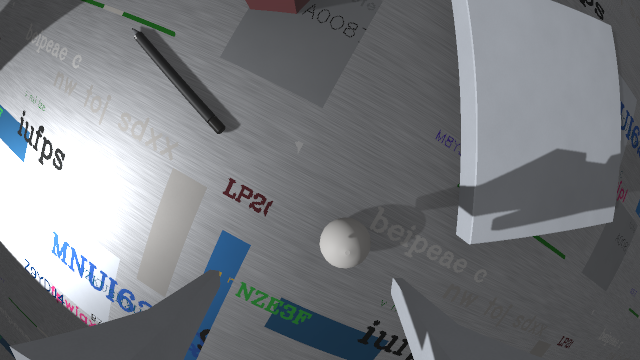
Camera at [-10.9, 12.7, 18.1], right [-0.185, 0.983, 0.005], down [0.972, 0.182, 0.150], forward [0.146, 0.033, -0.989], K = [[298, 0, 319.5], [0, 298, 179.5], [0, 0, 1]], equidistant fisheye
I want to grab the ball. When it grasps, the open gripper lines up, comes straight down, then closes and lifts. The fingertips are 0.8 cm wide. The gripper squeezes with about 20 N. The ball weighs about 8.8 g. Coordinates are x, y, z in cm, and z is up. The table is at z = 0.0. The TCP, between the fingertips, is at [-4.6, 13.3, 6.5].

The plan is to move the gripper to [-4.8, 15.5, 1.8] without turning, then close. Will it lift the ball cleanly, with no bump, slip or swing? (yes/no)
yes

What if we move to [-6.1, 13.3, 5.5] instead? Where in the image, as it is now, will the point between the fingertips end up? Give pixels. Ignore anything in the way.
[311, 244]

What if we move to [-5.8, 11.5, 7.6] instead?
[262, 261]

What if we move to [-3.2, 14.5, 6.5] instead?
[325, 314]

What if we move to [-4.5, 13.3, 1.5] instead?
[308, 245]

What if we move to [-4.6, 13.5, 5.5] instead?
[310, 274]

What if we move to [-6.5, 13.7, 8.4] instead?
[323, 264]

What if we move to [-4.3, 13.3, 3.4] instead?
[306, 260]
